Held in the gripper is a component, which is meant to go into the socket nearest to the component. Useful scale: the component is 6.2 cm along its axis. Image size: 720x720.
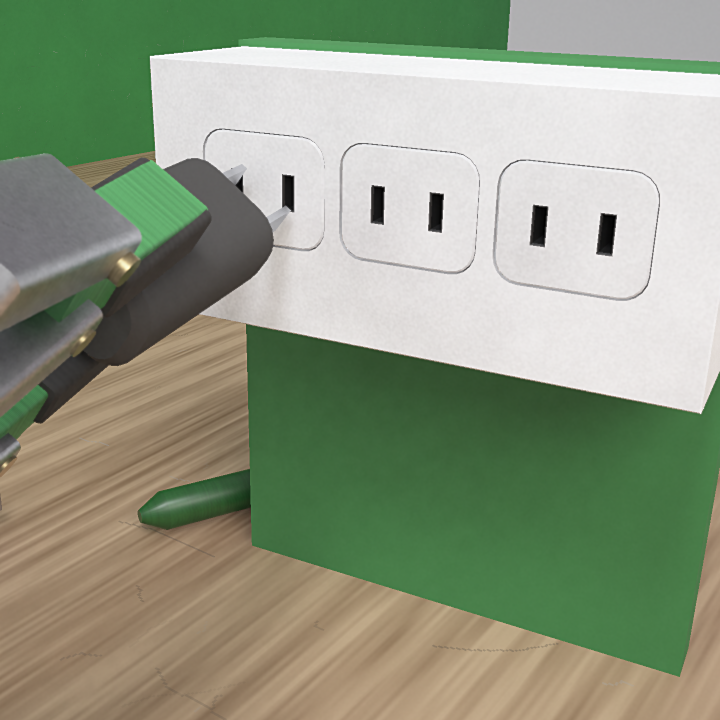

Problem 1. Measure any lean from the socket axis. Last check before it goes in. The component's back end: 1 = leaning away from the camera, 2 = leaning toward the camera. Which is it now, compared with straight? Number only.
2

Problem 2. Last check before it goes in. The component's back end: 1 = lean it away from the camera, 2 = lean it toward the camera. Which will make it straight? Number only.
1

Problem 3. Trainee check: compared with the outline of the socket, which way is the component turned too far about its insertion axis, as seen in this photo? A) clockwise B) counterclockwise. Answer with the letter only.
A

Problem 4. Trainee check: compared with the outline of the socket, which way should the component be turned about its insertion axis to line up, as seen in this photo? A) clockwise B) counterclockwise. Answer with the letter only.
B

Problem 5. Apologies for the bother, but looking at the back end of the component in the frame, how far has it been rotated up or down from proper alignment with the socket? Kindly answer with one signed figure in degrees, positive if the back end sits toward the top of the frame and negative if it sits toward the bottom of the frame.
-5.2°

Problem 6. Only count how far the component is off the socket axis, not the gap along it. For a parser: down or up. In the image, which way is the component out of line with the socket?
down

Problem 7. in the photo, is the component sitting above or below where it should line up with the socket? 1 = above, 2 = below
2
